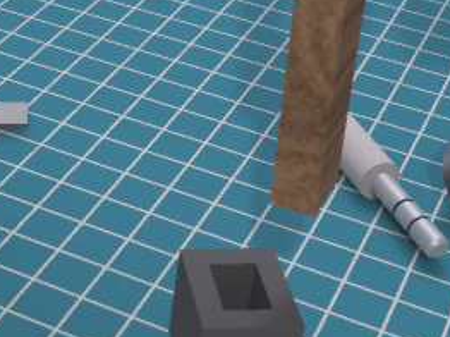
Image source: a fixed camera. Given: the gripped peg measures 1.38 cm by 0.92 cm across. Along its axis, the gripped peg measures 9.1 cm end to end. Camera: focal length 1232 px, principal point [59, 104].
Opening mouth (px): [240, 286]
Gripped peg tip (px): [304, 191]
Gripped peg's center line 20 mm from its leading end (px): [315, 108]
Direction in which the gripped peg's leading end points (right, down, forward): [0.00, 0.84, 0.55]
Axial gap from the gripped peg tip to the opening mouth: 24.1 mm
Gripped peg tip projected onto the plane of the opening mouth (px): [285, 285]

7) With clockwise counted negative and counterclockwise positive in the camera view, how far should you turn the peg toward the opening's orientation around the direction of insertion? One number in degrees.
+34.9°

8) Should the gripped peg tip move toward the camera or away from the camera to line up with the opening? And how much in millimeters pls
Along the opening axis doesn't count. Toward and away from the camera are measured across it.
3.4 mm toward

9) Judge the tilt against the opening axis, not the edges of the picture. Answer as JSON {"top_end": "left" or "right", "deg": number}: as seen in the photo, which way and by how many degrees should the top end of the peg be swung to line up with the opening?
{"top_end": "right", "deg": 2.7}

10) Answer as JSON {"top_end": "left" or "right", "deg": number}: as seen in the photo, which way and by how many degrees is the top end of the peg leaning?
{"top_end": "left", "deg": 2.7}

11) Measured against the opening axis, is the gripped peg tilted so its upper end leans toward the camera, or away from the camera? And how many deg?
2.3 degrees toward

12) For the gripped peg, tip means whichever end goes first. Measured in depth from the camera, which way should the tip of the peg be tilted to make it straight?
Toward the camera
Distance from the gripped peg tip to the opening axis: 9.8 mm
